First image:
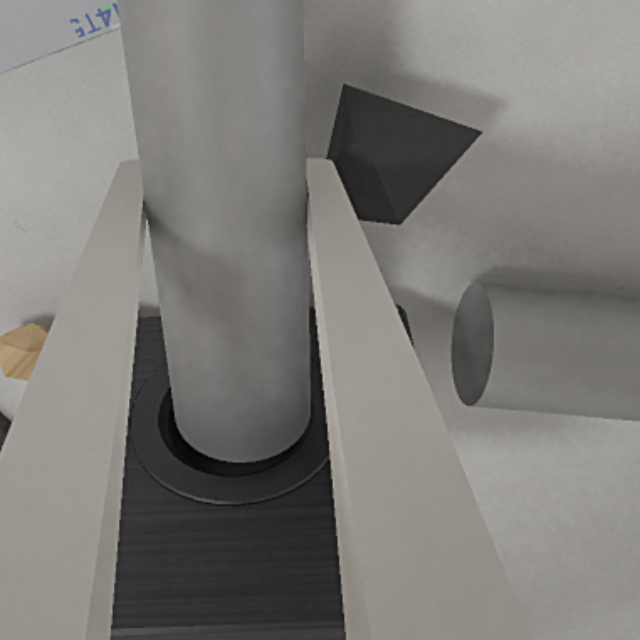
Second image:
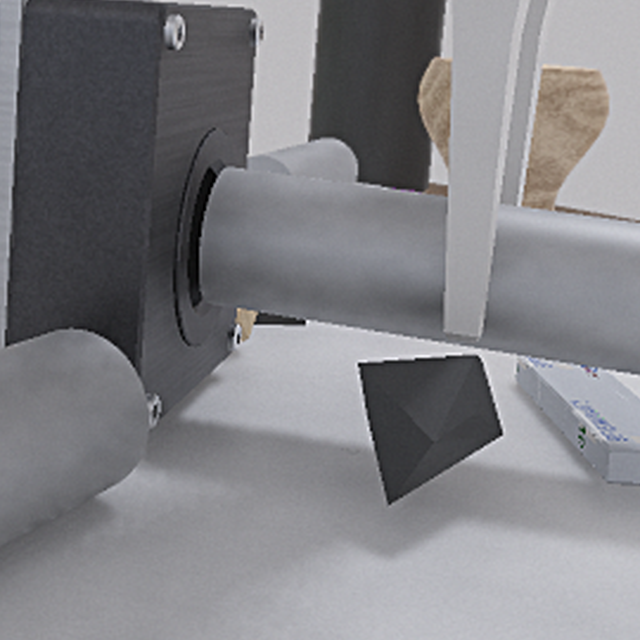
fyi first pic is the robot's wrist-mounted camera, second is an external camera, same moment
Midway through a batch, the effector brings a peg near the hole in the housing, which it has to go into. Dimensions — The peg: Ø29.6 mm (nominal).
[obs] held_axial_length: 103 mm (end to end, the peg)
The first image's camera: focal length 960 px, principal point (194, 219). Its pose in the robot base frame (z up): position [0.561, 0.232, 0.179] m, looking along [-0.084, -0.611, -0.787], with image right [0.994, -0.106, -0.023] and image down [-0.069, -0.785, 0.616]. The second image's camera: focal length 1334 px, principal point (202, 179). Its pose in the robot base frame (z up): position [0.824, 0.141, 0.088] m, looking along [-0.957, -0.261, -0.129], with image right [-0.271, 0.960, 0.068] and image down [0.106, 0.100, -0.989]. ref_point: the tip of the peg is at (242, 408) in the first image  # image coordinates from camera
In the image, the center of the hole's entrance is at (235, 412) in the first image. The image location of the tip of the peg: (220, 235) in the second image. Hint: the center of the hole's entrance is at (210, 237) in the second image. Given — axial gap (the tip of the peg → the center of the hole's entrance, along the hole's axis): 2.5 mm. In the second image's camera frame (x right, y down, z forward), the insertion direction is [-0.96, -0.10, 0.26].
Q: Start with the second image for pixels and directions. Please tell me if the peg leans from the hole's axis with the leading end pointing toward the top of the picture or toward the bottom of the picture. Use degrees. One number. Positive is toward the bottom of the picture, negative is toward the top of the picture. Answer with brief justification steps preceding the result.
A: Leading end at (220, 235)
50 mm back along its center line: (454, 270)
If it were straight, that would be at (455, 262)
The difference has a component of 8.6 px toward the bottom of the picture
At about 4.9 px/mm, that's 8.6 / 4.9 = 1.8 mm
Its back end leans asin(1.8 / 50) = 2° that way, so its leading end points toward the top of the picture
So: -2

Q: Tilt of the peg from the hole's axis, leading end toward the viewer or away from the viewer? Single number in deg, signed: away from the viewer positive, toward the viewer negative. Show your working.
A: If it were straight, the peg would be seen about 76° from end-on
It's seen about 75° from end-on
Its back end leans 76 - 75 = 1° toward the viewer, so its leading end points away from the viewer
So: 1

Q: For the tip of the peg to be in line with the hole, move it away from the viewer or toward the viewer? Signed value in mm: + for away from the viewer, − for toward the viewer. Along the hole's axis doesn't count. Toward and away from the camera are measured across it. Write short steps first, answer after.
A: The second image: leading end at (220, 235), hole at (210, 237)
The first image: leading end at (242, 408), hole at (235, 412)
Let g be the gap along the axis, d the offset away from the second image's camera, and s the offset downward in the second image
s ≈ -0.8 mm
In the second image it looks 1.9 mm out along the axis: 0.97 g + 0.25 d = 1.9
In the first image it looks 1.7 mm across the axis (right is positive): -0.97 d + 0.26 s = 1.7
Solving: g = 2.5 mm, d = -2.0 mm
So: 2.0

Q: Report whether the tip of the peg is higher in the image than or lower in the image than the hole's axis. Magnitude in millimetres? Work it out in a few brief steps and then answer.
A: Leading end at (220, 235), hole at (210, 237)
Gap along the axis ≈ 2.5 mm
Pushed straight in, it lands at (208, 233)
Its miss has a component of 3.7 px toward the top of the picture
Scale that way ≈ 4.64 px/mm
Offset = 3.7 / 4.64 = 0.8 mm
So: 0.8 mm higher
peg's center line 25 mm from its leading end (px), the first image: (235, 323)
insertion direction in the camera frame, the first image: [0.11, 0.78, 0.61]
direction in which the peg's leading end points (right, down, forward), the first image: [0.08, 0.81, 0.59]
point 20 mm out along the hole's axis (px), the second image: (301, 248)
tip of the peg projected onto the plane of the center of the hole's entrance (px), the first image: (243, 415)
